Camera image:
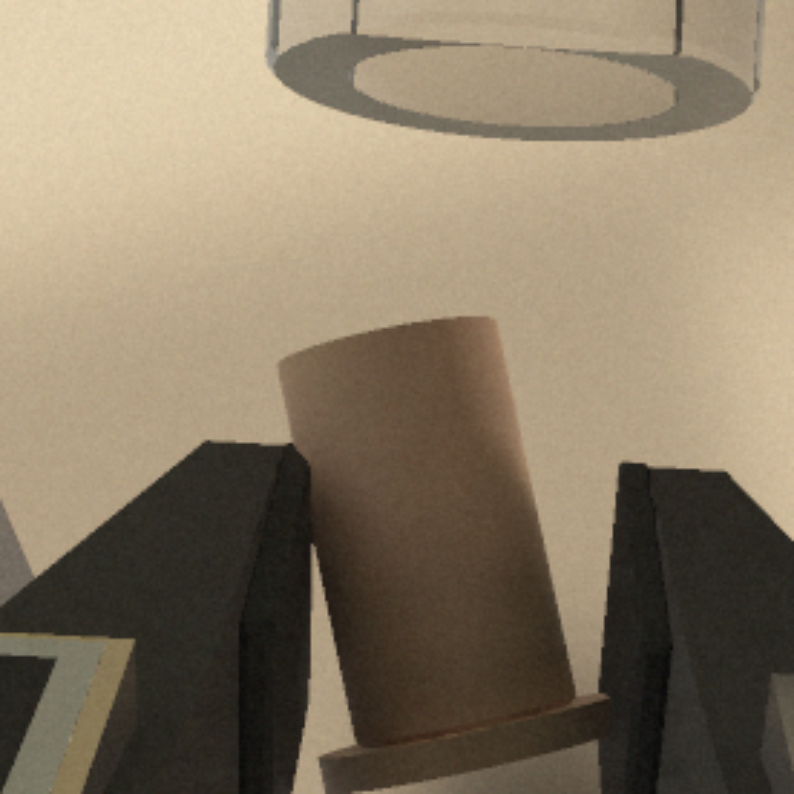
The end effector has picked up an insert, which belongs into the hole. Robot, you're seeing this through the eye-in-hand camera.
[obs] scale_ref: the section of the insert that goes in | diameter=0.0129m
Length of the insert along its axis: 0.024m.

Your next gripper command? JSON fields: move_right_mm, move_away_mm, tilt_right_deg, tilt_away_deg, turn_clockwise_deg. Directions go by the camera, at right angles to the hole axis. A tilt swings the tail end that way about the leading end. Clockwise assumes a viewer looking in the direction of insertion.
{"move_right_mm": 5.8, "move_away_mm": -20.7, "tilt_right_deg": -15, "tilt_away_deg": 2, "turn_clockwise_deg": 0}

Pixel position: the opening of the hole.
(513, 89)

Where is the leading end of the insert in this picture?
(387, 344)

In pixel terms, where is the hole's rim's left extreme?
(348, 77)

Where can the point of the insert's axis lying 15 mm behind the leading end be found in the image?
(441, 600)

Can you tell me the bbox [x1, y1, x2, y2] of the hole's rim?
[348, 46, 677, 126]

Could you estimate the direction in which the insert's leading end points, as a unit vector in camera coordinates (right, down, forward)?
[-0.21, -0.98, 0.03]

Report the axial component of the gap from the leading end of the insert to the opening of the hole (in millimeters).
10.3 mm

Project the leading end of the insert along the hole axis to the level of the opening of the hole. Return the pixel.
(397, 166)

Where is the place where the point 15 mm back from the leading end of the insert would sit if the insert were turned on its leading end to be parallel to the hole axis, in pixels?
(371, 605)
